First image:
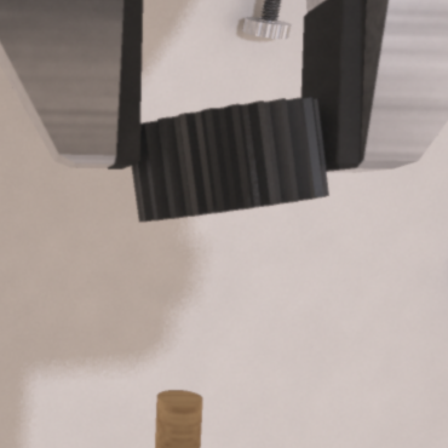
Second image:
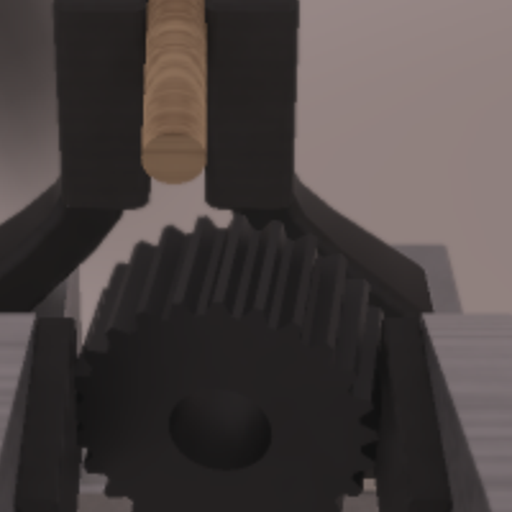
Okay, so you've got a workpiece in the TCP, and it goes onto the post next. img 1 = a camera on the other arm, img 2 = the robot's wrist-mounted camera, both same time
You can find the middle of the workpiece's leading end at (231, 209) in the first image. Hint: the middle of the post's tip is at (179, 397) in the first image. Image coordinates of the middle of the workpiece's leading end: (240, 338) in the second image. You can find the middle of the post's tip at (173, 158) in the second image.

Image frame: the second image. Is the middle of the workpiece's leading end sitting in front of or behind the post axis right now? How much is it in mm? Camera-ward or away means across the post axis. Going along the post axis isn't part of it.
In front, 0.4 mm
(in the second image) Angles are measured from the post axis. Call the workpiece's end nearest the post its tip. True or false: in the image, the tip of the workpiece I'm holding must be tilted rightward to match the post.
False
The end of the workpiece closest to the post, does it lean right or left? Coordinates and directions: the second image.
It leans right.
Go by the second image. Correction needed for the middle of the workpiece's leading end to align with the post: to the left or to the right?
Left
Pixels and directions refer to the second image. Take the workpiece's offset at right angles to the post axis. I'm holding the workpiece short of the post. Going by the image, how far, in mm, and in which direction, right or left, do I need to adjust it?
4.7 mm, left
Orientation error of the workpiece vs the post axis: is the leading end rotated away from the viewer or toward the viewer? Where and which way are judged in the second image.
Away
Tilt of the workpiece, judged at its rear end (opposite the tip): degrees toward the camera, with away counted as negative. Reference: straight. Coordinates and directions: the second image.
7°
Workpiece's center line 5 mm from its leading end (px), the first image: (225, 162)
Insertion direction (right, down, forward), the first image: [-0.02, 0.99, 0.16]
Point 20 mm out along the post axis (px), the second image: (171, 335)
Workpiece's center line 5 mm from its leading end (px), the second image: (230, 383)
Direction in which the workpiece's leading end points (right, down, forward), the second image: [0.15, -0.56, 0.81]
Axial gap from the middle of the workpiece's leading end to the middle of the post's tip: 20.7 mm
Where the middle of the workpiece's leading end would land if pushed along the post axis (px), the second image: (235, 154)
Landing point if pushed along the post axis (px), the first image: (221, 396)
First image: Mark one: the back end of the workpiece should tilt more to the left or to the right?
right
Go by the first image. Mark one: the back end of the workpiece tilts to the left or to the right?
left
